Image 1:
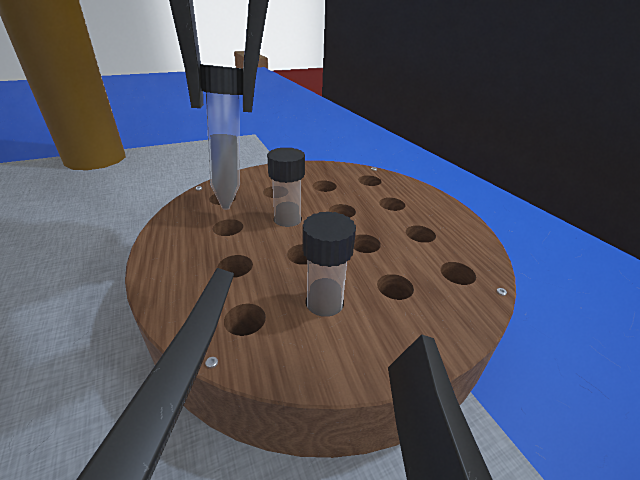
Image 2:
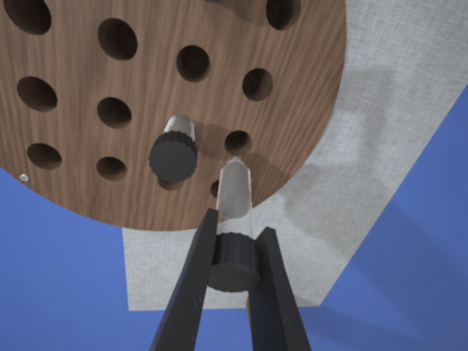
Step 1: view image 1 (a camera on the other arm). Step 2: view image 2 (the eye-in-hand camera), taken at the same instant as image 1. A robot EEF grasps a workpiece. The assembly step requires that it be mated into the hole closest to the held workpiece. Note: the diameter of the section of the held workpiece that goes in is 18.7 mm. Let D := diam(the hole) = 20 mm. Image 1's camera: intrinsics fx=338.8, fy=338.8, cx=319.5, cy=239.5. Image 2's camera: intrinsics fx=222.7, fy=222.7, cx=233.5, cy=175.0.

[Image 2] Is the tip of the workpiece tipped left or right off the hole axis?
right
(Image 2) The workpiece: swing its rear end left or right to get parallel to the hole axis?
right
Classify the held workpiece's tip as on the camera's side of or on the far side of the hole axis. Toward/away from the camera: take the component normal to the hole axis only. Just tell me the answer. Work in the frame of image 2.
far side
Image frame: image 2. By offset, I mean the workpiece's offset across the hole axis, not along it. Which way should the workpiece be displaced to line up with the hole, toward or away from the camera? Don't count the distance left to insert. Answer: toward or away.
toward
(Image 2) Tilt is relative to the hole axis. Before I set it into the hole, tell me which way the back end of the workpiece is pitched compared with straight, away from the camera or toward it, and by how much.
Away from the camera by 3°
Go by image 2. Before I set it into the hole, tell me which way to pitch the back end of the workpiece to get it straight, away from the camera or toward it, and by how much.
Toward the camera by 3°
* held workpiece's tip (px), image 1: (225, 208)
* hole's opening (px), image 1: (228, 227)
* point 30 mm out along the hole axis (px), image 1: (221, 187)
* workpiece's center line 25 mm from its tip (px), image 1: (224, 172)
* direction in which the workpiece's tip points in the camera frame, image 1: [-0.10, 0.89, 0.44]
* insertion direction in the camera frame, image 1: [-0.03, 0.81, 0.59]
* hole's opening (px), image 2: (238, 143)
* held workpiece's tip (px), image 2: (236, 159)
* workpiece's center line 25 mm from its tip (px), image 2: (235, 182)
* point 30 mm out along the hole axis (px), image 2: (245, 163)
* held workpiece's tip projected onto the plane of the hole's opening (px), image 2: (234, 153)
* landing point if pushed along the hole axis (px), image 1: (227, 220)
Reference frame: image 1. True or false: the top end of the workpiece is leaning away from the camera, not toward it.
True
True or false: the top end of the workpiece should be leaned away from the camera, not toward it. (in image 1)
False
